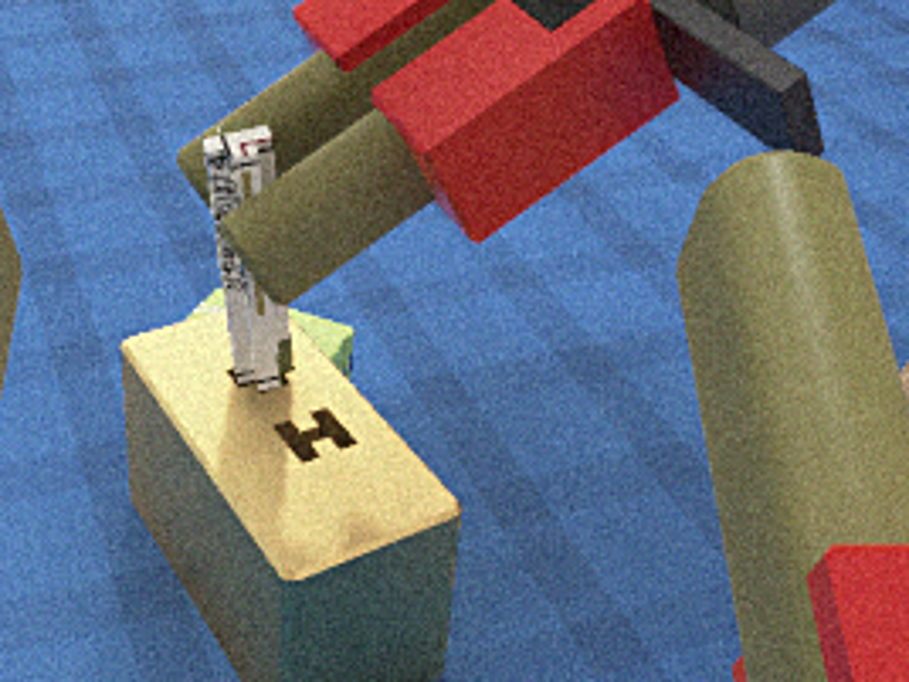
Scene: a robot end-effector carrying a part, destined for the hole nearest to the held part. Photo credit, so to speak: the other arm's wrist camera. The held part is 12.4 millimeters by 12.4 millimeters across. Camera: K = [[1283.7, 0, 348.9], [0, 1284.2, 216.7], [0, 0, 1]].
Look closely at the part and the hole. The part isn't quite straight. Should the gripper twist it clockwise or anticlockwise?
anticlockwise
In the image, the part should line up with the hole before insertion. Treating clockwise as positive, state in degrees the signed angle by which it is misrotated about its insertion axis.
+14°
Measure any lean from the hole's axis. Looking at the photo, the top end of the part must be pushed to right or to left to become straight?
right
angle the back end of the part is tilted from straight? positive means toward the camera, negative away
+6°
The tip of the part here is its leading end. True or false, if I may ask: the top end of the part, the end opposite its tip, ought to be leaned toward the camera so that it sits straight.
False
